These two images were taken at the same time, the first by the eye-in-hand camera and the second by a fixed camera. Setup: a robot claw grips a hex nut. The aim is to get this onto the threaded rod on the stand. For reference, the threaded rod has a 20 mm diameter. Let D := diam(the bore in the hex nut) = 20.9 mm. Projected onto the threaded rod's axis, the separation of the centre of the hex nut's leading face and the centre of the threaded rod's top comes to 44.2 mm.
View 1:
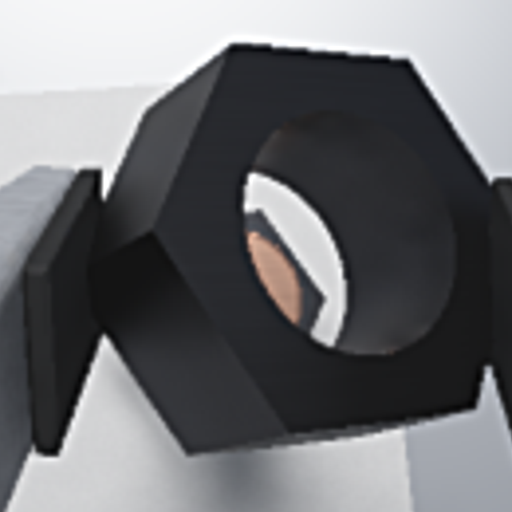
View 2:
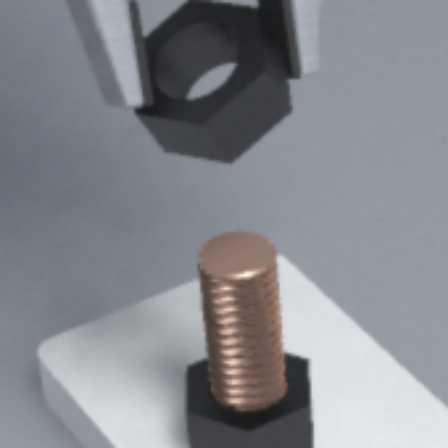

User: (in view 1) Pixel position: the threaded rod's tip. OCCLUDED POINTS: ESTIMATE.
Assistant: (228,301)
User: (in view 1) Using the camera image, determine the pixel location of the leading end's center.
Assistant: (251,277)
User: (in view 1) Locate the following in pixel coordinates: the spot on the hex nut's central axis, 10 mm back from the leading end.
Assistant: (309,251)
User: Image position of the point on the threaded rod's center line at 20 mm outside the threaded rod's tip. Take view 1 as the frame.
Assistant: (237,295)
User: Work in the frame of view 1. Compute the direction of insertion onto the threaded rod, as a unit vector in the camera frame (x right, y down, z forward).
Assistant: [-0.12, 0.31, 0.94]
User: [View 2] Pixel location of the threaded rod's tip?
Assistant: (236,252)
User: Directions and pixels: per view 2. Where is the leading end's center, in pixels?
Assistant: (225,100)
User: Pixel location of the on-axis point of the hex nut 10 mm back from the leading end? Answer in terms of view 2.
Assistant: (208,77)
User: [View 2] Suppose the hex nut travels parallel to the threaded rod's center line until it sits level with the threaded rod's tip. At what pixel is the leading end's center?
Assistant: (238,254)
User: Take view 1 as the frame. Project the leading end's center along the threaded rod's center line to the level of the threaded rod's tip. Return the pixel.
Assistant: (227,295)
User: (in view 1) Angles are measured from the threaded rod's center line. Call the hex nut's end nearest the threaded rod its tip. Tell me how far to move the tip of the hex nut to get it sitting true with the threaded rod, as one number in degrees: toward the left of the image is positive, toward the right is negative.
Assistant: -26.1°
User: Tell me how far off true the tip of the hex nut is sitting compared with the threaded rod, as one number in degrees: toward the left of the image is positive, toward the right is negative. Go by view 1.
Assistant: 26.1°
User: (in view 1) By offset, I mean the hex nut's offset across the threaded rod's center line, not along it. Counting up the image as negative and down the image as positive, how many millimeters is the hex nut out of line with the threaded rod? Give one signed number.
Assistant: -0.8 mm
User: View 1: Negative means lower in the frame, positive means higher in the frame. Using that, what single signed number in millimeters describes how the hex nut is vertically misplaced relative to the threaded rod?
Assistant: +0.8 mm
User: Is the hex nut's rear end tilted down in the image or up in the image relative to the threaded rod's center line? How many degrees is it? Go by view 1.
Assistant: 11.0° up
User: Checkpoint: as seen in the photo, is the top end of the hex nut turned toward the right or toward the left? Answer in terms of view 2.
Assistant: left
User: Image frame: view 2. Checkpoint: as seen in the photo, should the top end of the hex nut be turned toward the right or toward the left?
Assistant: right
